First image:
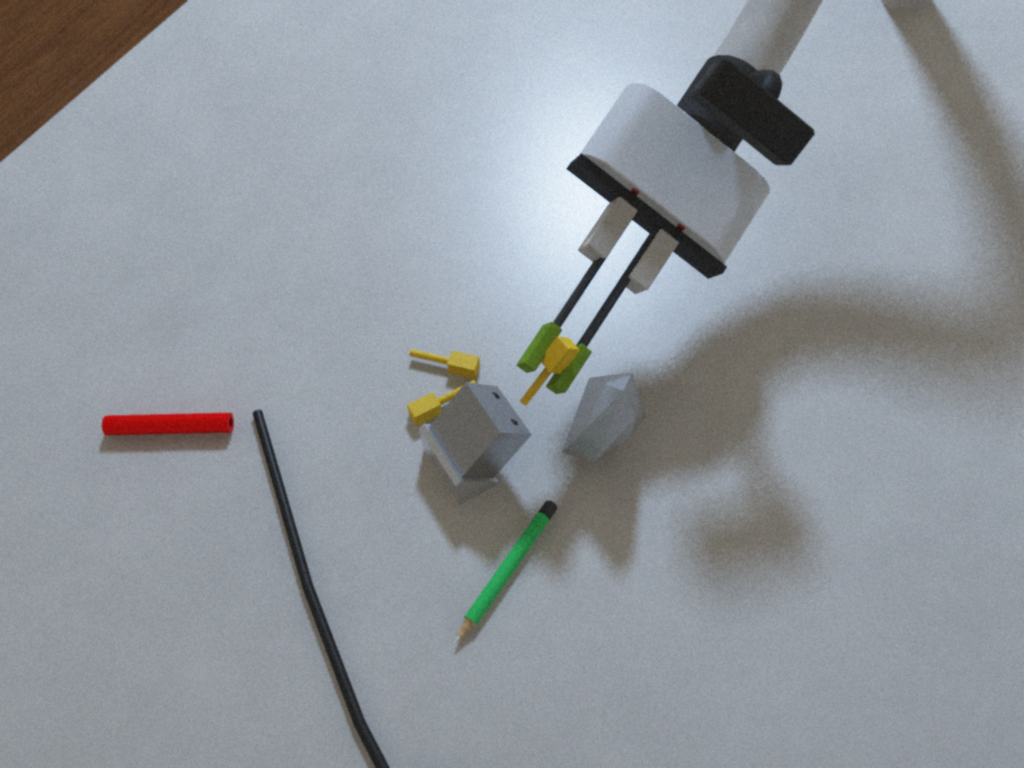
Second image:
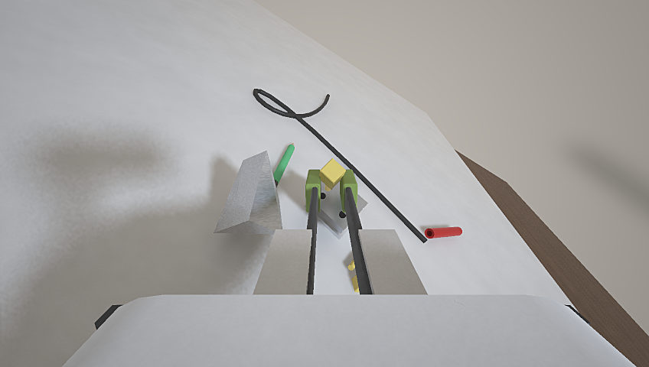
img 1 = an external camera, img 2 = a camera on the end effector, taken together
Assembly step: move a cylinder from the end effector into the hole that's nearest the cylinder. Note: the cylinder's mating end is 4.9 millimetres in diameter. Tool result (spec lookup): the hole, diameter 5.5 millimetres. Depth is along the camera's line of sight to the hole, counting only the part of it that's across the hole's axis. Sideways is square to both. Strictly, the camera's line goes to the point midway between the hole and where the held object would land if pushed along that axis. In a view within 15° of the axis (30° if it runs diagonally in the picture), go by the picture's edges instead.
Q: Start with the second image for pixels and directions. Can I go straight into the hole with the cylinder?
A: No. Swing the cylinder's rear end 3 deg left, pivoting on its tip. Move the cylinder 4.2 mm left and 2.8 mm down in the image. Then guide it straight in.
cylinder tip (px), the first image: [523, 402]
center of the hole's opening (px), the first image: [514, 422]
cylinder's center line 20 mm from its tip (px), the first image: [543, 376]
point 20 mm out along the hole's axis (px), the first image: [535, 398]
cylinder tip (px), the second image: [327, 188]
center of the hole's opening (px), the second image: [322, 195]
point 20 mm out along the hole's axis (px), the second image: [322, 189]
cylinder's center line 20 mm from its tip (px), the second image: [329, 181]
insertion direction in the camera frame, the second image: [0.00, 0.28, 0.96]
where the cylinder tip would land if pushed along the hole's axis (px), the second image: [327, 192]
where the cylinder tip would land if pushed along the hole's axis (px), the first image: [508, 420]
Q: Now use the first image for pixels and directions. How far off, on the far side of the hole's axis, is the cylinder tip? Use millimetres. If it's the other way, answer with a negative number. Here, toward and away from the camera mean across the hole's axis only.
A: -3.6
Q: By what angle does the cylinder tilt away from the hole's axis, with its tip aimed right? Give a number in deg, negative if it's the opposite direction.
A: 3
